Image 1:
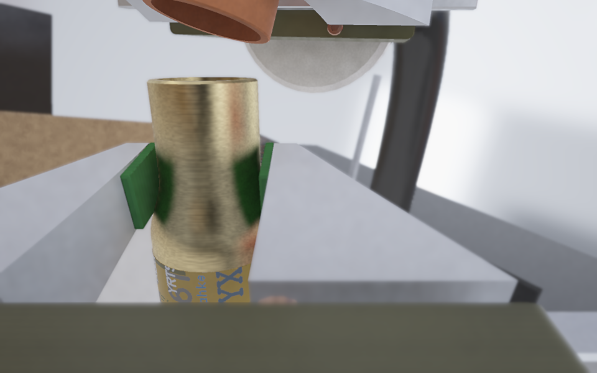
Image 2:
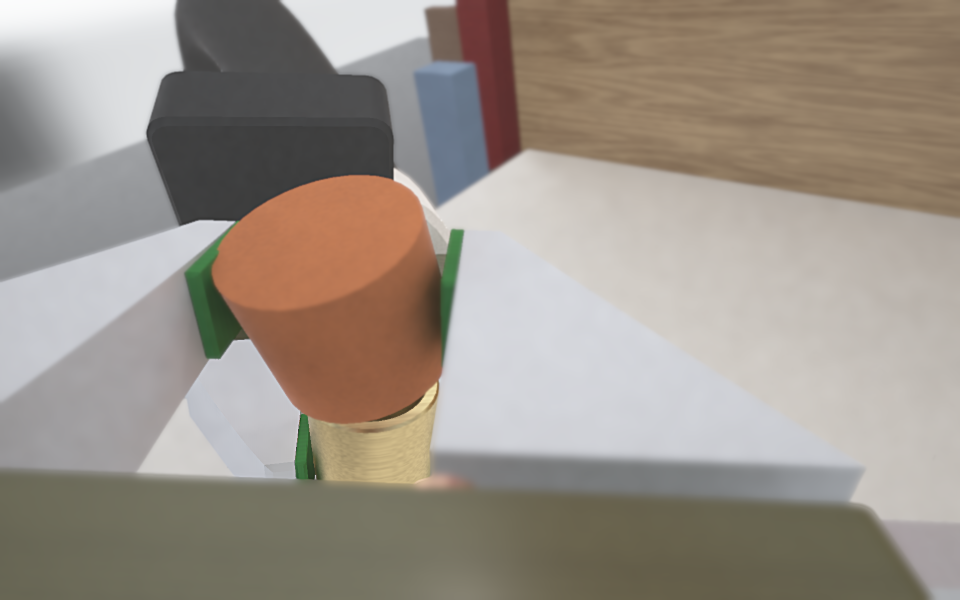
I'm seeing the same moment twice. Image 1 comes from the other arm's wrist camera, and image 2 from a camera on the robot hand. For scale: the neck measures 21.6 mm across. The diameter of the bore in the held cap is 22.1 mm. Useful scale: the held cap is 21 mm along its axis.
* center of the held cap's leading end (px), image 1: (208, 22)
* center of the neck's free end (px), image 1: (204, 78)
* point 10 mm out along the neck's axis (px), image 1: (199, 24)
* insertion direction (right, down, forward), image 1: [0.00, 0.94, 0.33]
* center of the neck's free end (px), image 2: (373, 383)
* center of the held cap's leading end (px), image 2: (369, 349)
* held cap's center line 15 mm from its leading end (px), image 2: (335, 272)
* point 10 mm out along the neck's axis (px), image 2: (371, 333)
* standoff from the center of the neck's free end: 10.8 mm
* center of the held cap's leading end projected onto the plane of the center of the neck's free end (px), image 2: (372, 405)
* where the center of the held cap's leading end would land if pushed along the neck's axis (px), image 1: (212, 77)
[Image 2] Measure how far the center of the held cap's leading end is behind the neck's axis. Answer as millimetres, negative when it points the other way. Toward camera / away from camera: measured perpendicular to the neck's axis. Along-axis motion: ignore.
-5.3
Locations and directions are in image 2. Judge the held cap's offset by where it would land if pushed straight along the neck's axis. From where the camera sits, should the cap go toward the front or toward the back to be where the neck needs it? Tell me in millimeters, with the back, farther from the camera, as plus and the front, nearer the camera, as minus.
+5.3 mm
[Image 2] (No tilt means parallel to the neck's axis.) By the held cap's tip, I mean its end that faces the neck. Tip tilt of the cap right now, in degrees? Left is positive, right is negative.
-15°
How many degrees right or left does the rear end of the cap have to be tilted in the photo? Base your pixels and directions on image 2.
15° right.
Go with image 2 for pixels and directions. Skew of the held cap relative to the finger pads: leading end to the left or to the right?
right
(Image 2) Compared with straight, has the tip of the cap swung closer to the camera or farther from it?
farther
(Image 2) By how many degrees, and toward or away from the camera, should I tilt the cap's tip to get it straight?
10 degrees, toward the camera.
